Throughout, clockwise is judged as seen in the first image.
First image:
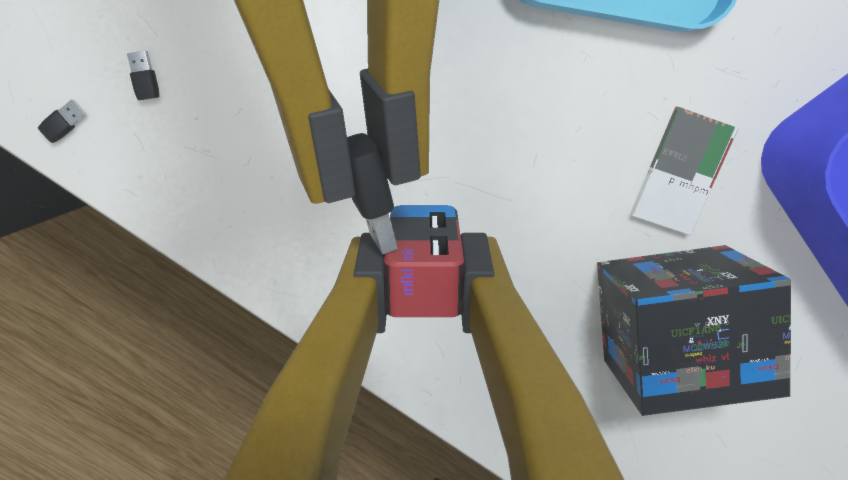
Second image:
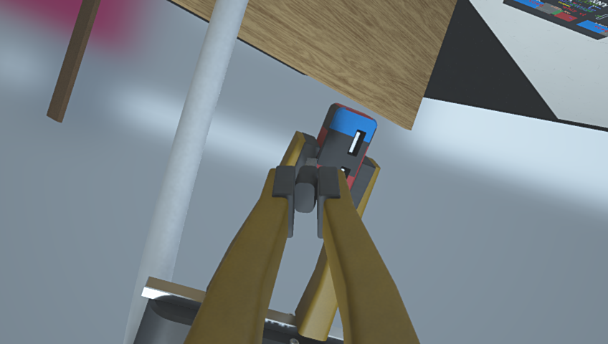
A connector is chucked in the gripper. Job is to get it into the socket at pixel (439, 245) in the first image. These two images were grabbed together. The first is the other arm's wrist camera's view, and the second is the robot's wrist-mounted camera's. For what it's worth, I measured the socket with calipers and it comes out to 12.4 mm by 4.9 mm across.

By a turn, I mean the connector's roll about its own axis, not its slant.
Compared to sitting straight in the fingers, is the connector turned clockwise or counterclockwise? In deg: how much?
1 degree clockwise
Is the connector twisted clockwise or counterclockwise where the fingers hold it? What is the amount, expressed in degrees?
1 degree clockwise
